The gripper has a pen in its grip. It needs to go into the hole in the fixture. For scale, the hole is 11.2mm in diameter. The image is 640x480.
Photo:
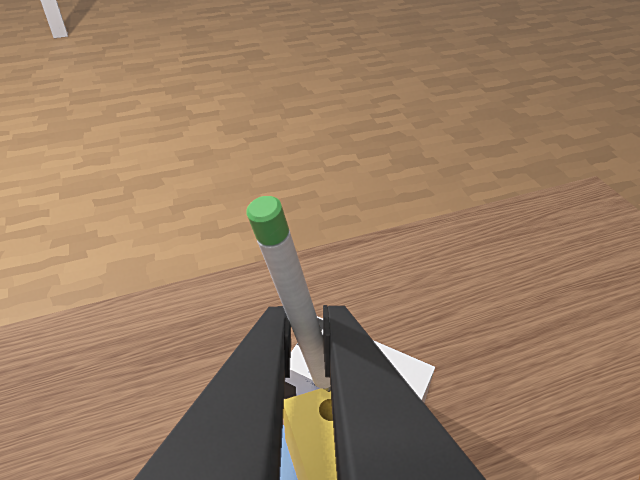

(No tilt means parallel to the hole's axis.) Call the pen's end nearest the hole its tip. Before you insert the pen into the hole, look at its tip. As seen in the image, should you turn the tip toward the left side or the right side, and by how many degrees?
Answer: The left side, 10 degrees
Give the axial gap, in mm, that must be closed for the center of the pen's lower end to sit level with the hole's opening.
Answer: 11 mm
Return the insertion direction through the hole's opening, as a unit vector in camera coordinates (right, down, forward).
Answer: [-0.01, 0.72, 0.69]
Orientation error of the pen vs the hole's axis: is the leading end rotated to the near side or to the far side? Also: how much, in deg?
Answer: 6° to the far side
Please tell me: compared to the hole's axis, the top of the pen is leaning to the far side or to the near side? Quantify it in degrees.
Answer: 6° to the near side
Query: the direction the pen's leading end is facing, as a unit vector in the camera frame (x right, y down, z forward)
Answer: [0.16, 0.64, 0.75]
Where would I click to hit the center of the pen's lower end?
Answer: [328, 391]
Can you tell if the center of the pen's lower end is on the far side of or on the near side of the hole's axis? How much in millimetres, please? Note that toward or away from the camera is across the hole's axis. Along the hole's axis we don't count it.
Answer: 3 mm to the far side
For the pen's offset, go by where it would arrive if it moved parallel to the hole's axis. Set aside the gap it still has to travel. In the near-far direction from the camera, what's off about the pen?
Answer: It's too far from the camera.
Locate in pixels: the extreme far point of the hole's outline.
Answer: [331, 398]
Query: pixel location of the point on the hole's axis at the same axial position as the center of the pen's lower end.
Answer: [331, 397]
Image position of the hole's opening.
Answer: [330, 409]
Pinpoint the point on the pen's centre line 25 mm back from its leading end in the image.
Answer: [319, 365]
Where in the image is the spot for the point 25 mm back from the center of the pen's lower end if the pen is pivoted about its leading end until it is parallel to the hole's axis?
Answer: [330, 360]
